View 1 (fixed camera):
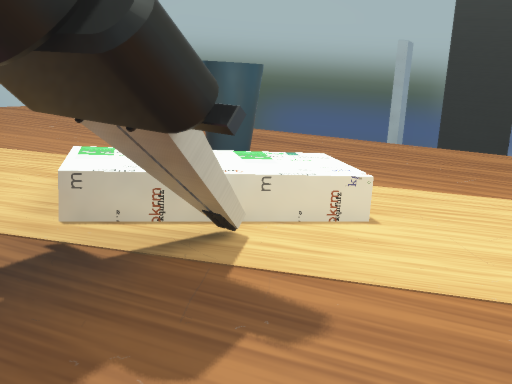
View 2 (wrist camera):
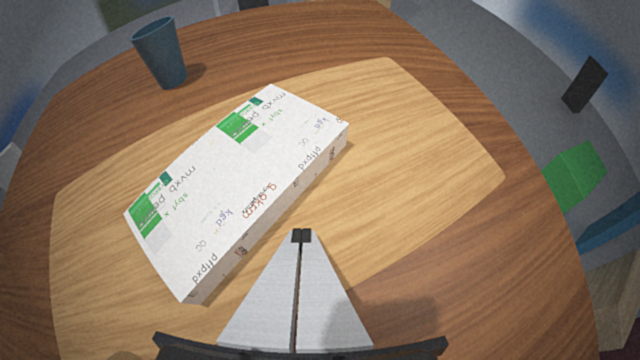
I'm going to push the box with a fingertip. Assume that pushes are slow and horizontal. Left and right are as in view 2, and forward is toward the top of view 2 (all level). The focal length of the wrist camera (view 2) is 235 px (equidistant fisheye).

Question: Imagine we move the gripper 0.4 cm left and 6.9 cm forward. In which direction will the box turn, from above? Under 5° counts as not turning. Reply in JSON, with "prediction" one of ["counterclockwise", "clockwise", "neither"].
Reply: {"prediction": "counterclockwise"}

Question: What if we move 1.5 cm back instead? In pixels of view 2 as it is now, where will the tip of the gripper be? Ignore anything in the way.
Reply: (301, 254)

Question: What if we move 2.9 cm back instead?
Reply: (301, 274)
